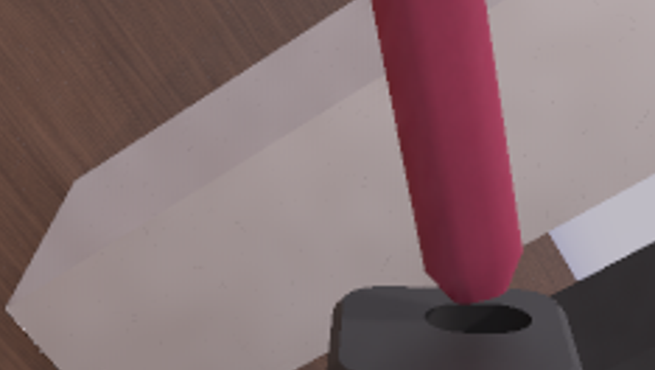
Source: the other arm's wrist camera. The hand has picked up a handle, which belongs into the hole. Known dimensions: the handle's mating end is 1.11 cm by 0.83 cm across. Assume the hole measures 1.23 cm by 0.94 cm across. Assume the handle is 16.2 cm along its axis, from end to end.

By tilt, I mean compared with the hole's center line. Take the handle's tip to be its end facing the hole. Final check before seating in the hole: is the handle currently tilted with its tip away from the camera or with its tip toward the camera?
It is tilted with its tip 6° away from the camera.

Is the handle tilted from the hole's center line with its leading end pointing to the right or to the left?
Right

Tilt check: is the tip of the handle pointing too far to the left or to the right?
right

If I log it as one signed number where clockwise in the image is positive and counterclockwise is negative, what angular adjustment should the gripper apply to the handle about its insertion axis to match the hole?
11°

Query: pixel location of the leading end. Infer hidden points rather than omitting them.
(479, 291)

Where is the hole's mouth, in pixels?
(478, 318)

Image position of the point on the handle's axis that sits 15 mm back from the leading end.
(456, 161)

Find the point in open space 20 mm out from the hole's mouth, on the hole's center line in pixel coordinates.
(486, 135)

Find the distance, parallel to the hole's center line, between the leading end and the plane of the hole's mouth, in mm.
3 mm

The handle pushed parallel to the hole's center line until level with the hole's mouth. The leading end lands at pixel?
(477, 317)

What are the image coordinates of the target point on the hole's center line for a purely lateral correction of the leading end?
(479, 291)

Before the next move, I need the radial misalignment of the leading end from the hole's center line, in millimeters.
0
